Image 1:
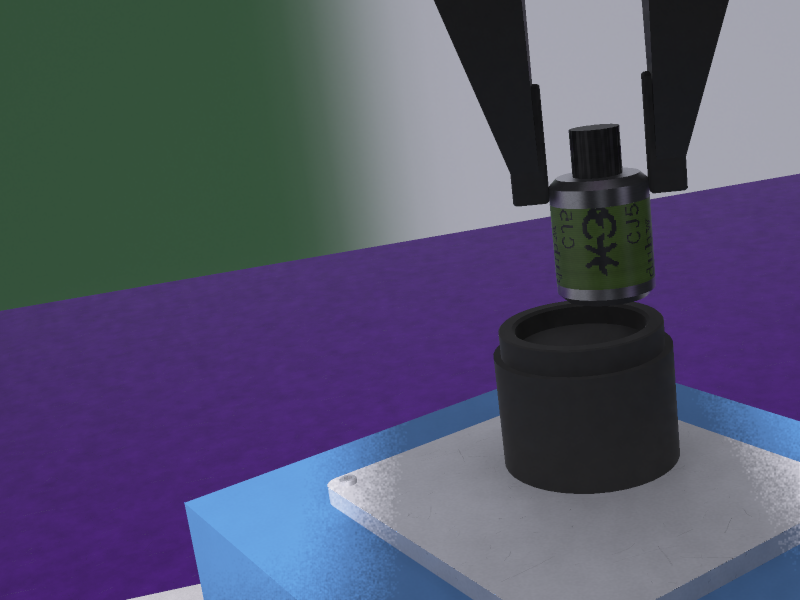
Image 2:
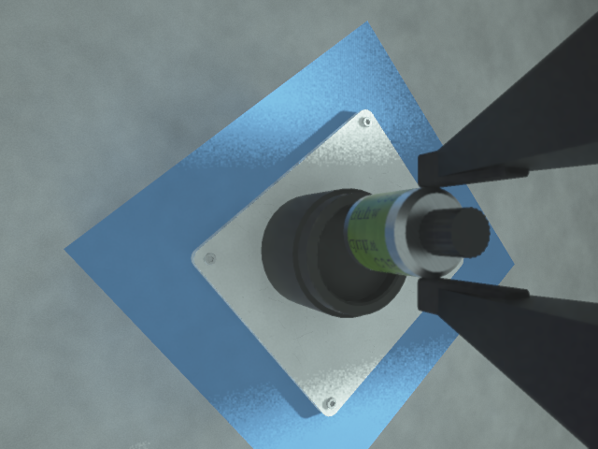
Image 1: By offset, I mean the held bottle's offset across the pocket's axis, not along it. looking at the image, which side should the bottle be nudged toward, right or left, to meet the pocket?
left
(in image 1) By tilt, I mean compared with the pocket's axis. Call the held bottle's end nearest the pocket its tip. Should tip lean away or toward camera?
away
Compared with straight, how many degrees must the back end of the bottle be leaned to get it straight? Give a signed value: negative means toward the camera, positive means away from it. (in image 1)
-2°
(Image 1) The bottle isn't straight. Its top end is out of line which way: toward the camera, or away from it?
away
